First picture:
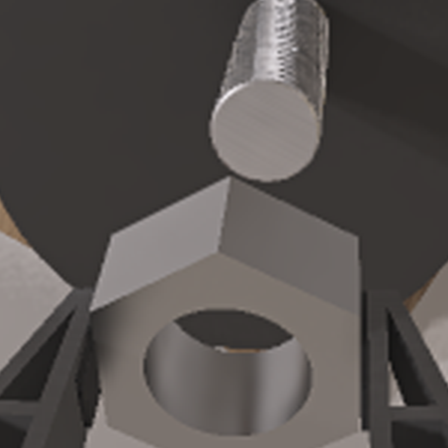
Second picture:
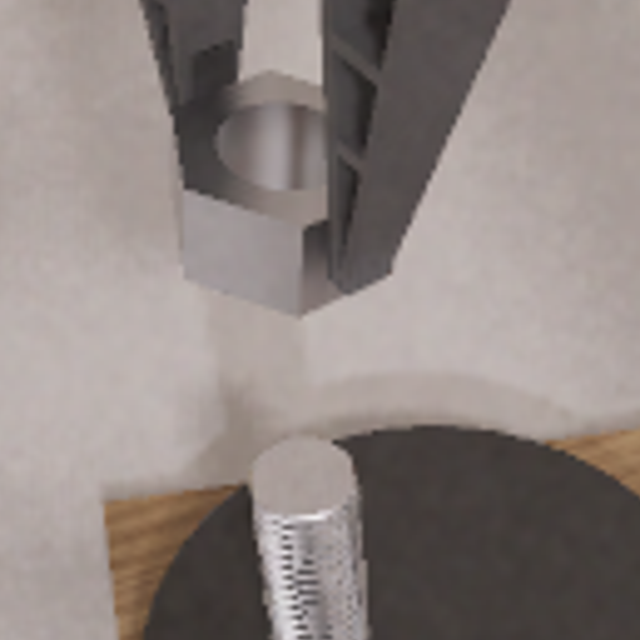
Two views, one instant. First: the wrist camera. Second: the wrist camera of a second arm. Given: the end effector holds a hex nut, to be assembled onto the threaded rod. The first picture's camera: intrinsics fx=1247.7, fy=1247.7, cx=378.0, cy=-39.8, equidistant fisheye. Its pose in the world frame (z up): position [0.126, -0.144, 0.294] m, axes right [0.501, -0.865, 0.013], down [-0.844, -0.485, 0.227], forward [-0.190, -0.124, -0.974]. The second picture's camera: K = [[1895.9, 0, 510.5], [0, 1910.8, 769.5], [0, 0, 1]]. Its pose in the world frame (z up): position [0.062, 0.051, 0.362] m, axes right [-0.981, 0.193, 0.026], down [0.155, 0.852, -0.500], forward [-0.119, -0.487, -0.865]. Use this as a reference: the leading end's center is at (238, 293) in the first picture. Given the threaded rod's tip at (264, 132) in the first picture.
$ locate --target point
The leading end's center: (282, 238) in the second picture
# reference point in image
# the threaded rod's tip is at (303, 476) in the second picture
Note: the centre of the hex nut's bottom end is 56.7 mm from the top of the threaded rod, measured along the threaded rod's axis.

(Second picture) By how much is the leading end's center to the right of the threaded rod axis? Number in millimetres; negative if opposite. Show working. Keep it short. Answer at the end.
Leading end at (282, 238), threaded rod at (303, 476)
Gap along the axis ≈ 56.7 mm
Pushed straight on, it lands at (306, 471)
Its miss has a component of 4.0 px right
Scale that way ≈ 5.53 px/mm
Offset = 4.0 / 5.53 = 0.7 mm
Answer: 0.7
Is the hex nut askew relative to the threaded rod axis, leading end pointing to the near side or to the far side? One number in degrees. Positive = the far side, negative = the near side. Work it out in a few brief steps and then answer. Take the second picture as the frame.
Leading end at (282, 238)
10 mm back along its center line: (284, 185)
If it were straight, that would be at (277, 188)
The difference has a component of 3.8 px to the far side
At about 4.75 px/mm, that's 3.8 / 4.75 = 0.8 mm
Its back end leans asin(0.8 / 10) = 5° that way, so its leading end points to the near side
Answer: -5
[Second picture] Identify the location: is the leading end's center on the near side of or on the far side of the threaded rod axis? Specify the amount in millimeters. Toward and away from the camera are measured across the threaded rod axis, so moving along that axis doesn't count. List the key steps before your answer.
The second picture: leading end at (282, 238), threaded rod at (303, 476)
The first picture: leading end at (238, 293), threaded rod at (264, 132)
Let g be the gap along the axis, d the offset away from the second picture's camera, and s the offset to the right in the second picture
s ≈ 0.7 mm
In the second picture it looks 36.5 mm out along the axis: 0.63 g + 0.78 d = 36.5
In the first picture it looks 0.8 mm across the axis (right is positive): 0.93 d - 0.36 s = 0.8
Solving: g = 56.5 mm, d = 1.1 mm
Answer: 1.1 mm to the far side
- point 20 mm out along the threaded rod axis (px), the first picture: (255, 177)
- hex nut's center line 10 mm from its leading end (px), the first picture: (232, 339)
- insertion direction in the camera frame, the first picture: [-0.01, -0.23, 0.97]
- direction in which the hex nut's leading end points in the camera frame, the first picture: [-0.02, -0.36, 0.93]
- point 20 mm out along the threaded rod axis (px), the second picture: (295, 402)
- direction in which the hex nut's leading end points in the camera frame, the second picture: [-0.13, 0.58, 0.81]
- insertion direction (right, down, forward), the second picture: [-0.03, 0.50, 0.87]
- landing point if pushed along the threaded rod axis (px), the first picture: (268, 139)
